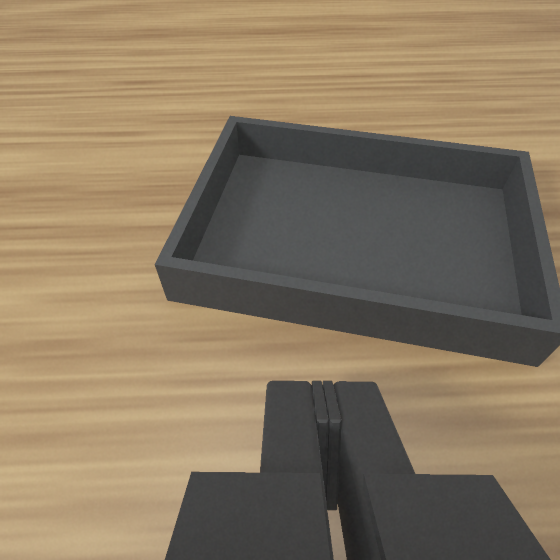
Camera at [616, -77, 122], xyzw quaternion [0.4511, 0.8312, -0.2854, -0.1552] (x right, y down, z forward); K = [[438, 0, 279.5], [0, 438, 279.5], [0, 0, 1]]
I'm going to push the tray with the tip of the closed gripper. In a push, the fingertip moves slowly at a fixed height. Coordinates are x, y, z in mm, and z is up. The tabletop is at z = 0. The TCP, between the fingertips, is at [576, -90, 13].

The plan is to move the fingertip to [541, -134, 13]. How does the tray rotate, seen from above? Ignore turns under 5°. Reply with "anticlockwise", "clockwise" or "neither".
clockwise

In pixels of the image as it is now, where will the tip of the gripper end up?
[259, 260]

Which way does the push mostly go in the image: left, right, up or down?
up

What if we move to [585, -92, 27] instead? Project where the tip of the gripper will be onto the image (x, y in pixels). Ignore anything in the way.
[300, 425]

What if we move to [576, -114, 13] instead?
[244, 373]

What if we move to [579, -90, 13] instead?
[315, 428]

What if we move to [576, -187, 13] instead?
[65, 262]

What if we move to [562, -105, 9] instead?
[298, 356]
